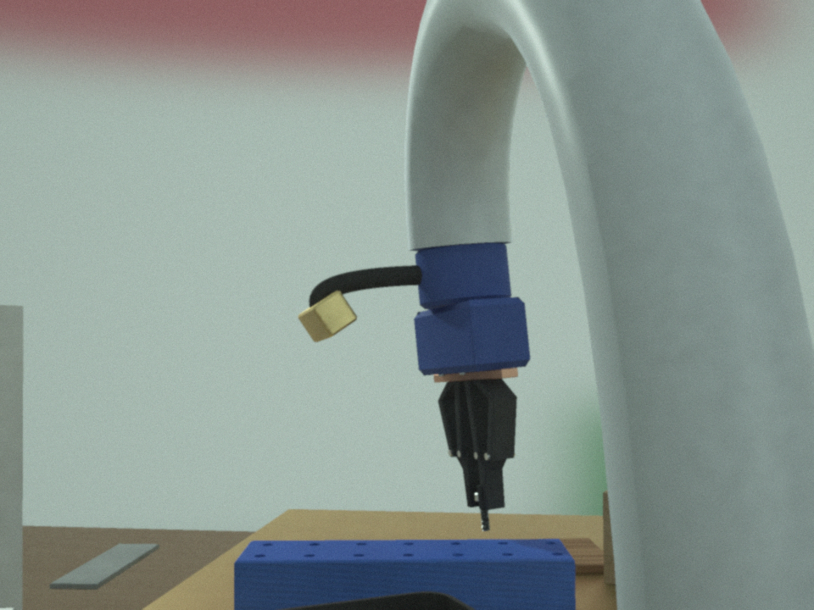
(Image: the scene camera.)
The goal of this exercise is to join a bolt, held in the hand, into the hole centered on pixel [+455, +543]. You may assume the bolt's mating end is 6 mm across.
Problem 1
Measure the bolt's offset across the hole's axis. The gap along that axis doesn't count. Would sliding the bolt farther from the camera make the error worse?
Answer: Yes
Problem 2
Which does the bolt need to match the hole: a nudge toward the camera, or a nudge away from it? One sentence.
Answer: It needs a nudge toward the camera.
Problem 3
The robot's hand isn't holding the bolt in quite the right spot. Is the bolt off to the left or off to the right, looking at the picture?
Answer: It's off to the right.
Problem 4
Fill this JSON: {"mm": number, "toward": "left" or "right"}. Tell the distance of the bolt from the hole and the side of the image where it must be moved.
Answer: {"mm": 20.5, "toward": "left"}
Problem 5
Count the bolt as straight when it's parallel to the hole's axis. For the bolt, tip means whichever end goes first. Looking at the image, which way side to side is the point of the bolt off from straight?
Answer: Right
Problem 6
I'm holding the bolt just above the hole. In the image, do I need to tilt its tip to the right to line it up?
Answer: No
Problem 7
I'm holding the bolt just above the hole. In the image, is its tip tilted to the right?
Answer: Yes
